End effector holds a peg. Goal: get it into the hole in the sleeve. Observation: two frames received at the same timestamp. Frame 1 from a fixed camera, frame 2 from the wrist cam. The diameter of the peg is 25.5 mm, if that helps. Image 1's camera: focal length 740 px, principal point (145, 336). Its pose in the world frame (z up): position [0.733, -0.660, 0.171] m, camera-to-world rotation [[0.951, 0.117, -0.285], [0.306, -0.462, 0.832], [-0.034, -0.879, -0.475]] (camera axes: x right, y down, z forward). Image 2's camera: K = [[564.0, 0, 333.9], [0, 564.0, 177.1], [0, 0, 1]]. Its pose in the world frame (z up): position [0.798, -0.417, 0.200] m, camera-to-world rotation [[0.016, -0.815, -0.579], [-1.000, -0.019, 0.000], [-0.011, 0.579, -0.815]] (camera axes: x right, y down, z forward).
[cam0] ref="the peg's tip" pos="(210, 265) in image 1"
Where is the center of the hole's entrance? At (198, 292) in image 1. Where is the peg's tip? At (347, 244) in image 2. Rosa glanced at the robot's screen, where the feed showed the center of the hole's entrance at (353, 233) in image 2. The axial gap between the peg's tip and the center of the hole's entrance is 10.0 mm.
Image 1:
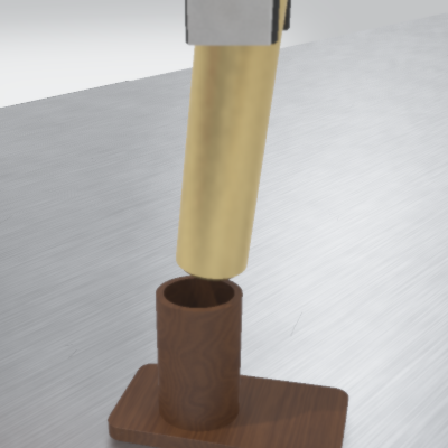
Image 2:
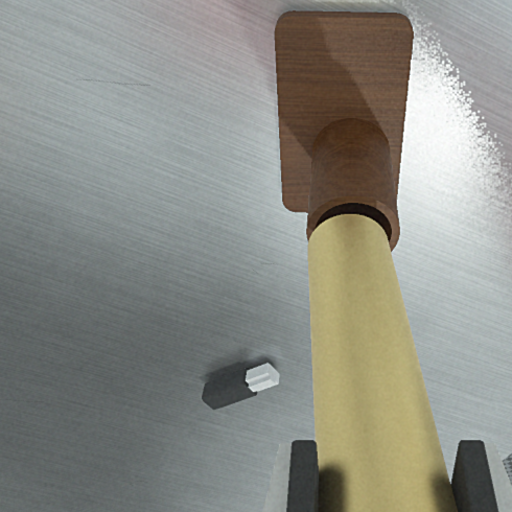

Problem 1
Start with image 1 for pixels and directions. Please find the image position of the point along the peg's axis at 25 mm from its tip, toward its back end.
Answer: (218, 200)
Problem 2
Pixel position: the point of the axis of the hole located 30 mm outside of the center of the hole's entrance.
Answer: (198, 213)
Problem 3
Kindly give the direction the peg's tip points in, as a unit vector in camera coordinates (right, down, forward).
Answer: [-0.05, 0.82, 0.57]
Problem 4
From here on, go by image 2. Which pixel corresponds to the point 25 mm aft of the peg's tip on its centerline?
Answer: (355, 297)
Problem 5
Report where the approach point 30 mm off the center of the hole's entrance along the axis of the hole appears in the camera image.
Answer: (354, 300)
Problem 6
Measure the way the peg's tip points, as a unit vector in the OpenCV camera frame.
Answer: [-0.07, -0.48, 0.87]
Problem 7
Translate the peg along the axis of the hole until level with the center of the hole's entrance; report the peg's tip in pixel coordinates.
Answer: (347, 224)
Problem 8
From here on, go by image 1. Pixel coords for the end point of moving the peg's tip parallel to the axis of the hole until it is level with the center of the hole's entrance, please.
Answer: (210, 291)
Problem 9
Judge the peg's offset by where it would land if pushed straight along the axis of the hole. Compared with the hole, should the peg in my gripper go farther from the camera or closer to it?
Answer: It should go closer to the camera.
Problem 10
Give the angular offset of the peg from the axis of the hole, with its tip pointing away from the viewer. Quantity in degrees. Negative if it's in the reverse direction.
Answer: 6
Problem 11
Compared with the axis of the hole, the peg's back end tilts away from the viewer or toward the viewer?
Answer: toward
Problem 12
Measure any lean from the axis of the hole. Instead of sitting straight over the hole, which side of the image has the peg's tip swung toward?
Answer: Left
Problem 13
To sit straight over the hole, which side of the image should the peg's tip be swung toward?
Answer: Right
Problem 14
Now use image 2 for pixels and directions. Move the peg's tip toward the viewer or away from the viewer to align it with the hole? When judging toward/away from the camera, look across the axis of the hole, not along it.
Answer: away
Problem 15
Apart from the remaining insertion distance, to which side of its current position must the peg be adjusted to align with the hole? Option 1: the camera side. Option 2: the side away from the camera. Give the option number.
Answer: 2
